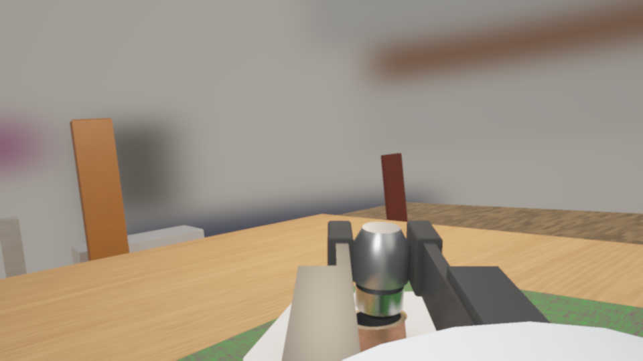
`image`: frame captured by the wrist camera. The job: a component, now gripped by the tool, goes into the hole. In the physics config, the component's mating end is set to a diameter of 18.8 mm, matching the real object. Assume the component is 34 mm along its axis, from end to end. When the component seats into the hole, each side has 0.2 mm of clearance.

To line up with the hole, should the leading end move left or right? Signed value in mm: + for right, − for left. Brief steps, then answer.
Leading end at (378, 311), hole at (376, 317)
Gap along the axis ≈ 1.3 mm
Pushed straight in, it lands at (379, 314)
Its miss has a component of 3.0 px right
Scale that way ≈ 2.59 px/mm
Offset = 3.0 / 2.59 = 1.2 mm
So: -1.2

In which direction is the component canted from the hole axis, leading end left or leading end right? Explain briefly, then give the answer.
Leading end at (378, 311)
30 mm back along its center line: (381, 238)
If it were straight, that would be at (371, 235)
The difference has a component of 9.0 px right
At about 2.63 px/mm, that's 9.0 / 2.63 = 3.4 mm
Its rear end leans asin(3.4 / 30) = 7° that way, so its leading end points left
So: Left

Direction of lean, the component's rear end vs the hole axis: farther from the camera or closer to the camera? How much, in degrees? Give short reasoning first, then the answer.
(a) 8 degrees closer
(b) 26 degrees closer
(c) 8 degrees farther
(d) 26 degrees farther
If it were straight, the component would be seen about 70° from end-on
It's seen about 62° from end-on
Its rear end leans 70 - 62 = 8° closer to the camera, so its leading end points farther from the camera
So: a
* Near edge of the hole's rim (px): (377, 326)
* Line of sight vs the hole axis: 69 degrees
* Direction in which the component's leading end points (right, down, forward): [0.00, 0.98, 0.21]
